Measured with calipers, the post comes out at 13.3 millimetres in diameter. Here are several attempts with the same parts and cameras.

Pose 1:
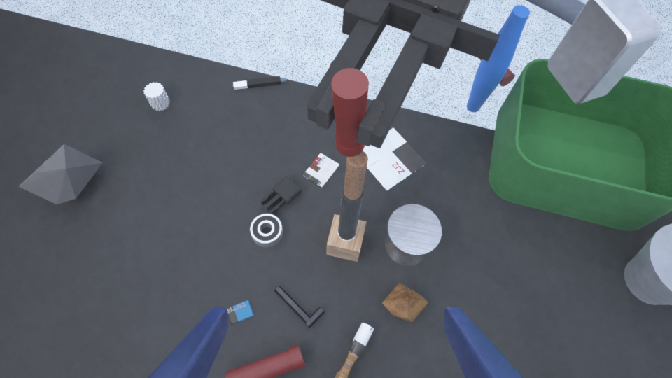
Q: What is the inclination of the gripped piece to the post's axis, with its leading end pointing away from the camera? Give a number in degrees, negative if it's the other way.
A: 4
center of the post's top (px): (357, 157)

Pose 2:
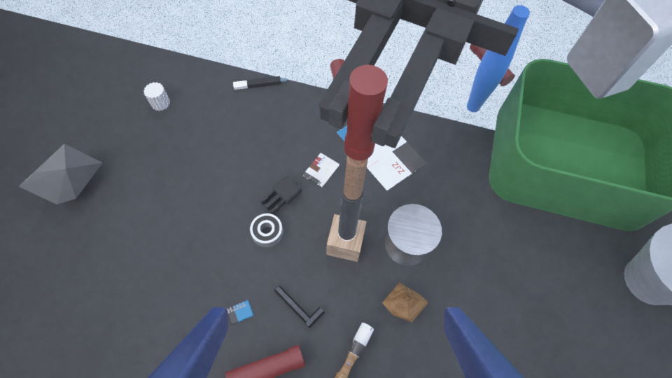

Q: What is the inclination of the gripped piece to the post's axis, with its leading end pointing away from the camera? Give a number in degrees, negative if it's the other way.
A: 0
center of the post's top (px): (357, 157)
